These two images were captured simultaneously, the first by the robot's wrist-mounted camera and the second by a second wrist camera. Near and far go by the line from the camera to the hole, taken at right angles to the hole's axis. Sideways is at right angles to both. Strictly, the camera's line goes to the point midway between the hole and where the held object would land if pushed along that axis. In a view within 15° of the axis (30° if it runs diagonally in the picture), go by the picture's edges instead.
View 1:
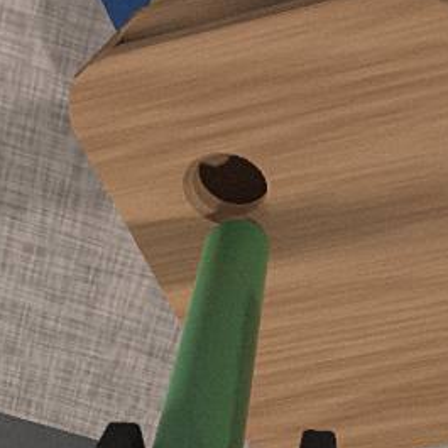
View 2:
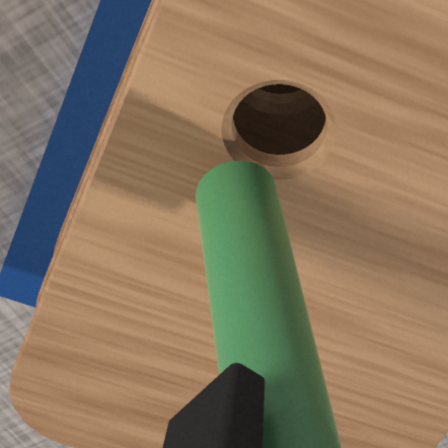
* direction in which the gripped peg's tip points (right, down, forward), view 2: [-0.16, -0.54, 0.82]
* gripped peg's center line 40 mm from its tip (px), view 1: (202, 429)

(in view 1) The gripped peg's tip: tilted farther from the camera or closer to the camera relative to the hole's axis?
farther
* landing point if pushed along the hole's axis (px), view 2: (235, 185)

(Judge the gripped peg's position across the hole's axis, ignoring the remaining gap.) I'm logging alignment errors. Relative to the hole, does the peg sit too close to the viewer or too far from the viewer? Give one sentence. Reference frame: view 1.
It sits too far from the viewer.

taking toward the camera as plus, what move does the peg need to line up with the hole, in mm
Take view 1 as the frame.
+9.5 mm
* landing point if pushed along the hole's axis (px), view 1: (239, 239)
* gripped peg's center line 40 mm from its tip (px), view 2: (277, 411)
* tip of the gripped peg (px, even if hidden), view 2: (235, 189)
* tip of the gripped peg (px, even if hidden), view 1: (238, 242)
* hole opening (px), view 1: (227, 189)
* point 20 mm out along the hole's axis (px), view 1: (190, 270)
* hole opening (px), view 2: (279, 131)
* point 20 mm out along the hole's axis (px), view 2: (277, 215)
